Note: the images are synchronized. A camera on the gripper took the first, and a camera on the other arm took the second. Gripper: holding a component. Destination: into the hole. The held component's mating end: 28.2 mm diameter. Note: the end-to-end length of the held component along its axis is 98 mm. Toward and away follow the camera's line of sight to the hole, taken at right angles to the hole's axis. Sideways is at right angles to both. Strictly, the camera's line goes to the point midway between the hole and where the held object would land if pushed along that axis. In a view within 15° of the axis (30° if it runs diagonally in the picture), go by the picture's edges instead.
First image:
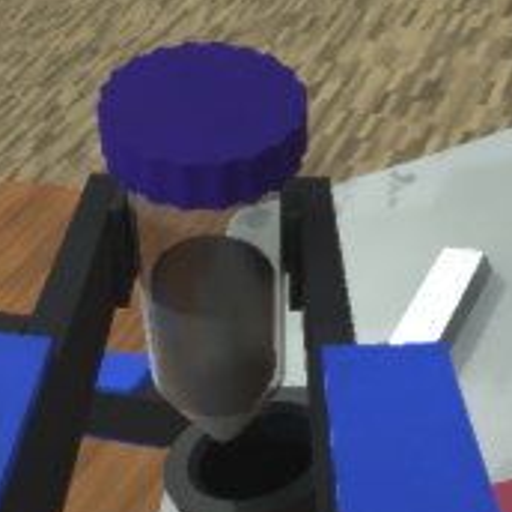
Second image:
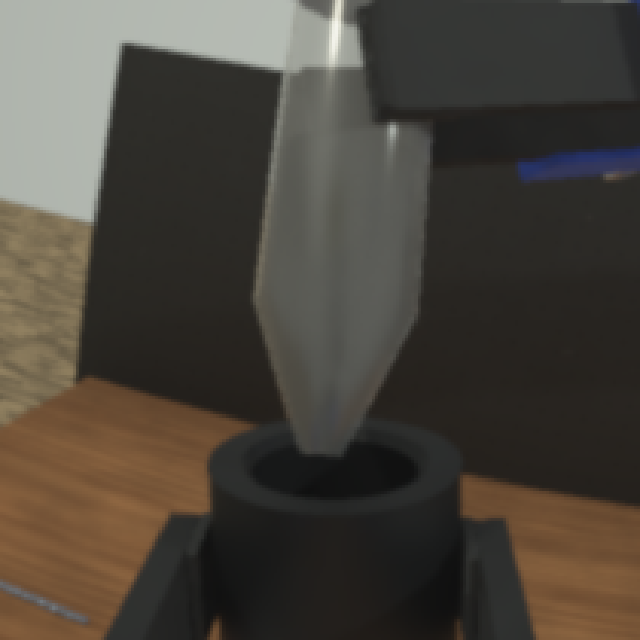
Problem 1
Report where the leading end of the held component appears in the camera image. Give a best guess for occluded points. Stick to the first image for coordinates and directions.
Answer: (223, 429)
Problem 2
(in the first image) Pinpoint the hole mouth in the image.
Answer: (255, 449)
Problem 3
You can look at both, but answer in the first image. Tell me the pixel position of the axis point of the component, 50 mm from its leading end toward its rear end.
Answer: (213, 291)
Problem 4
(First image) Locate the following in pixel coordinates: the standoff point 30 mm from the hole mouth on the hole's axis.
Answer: (203, 355)
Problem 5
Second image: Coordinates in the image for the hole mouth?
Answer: (335, 459)
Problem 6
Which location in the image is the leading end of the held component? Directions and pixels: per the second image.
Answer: (320, 454)
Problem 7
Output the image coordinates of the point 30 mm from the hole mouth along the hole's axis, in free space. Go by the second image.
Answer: (332, 297)
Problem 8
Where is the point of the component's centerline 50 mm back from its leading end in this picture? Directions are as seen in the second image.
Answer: (349, 175)
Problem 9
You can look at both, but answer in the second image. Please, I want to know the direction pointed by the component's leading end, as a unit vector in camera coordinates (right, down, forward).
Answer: [-0.09, 0.92, -0.39]
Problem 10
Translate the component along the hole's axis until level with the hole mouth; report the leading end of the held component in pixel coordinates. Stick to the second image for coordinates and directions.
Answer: (320, 477)
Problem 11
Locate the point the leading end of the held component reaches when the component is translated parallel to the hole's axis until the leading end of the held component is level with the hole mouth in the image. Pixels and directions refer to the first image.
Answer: (230, 441)
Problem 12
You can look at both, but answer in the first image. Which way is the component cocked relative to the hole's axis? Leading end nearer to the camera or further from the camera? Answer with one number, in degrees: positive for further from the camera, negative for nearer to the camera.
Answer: 21
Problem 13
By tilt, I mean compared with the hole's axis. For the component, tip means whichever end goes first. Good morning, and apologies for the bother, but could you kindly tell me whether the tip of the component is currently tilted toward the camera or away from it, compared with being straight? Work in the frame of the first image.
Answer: Away
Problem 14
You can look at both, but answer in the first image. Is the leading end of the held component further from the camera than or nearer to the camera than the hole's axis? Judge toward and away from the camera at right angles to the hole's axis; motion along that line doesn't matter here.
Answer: further
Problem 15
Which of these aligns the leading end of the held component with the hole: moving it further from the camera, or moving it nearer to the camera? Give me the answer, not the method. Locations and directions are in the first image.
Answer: nearer
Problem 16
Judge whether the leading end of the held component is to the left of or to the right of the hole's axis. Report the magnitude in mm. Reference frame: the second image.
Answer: left, 2.5 mm
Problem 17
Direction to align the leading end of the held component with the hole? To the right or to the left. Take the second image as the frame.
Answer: right
